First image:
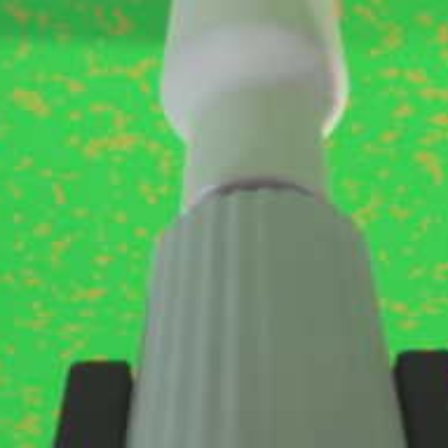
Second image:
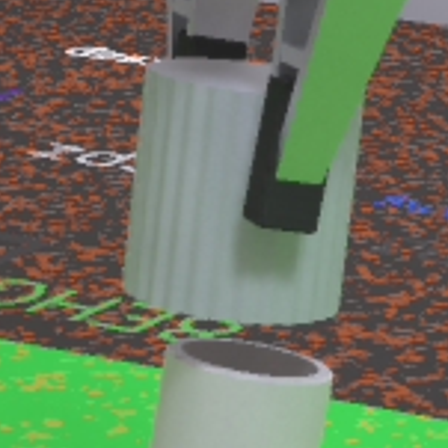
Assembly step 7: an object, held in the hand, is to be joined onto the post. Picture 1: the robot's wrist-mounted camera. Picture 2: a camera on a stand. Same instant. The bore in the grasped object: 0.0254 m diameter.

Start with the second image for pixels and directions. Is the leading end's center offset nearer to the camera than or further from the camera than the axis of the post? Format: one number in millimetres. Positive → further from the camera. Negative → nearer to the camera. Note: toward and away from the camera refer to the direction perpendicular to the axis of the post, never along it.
-1.3

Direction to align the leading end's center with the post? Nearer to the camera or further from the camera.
Further

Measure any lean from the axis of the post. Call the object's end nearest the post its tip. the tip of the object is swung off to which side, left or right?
right

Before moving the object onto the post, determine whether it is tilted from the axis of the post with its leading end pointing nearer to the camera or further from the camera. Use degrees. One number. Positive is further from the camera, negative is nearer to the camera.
1

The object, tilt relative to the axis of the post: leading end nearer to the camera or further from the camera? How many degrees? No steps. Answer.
1° further
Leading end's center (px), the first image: (261, 265)
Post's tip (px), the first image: (257, 228)
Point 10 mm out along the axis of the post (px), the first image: (258, 296)
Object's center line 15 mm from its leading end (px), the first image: (264, 387)
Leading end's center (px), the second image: (230, 297)
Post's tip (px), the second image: (250, 358)
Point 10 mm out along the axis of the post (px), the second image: (262, 288)
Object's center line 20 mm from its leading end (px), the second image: (246, 154)
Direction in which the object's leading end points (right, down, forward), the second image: [-0.11, 0.97, 0.21]
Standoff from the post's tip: 8.2 mm
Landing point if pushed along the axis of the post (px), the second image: (220, 355)
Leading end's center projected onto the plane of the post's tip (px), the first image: (260, 210)

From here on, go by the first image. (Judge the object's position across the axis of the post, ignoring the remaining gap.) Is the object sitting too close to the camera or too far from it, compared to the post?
Too close

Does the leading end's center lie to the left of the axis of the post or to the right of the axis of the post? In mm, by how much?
0.4 mm right
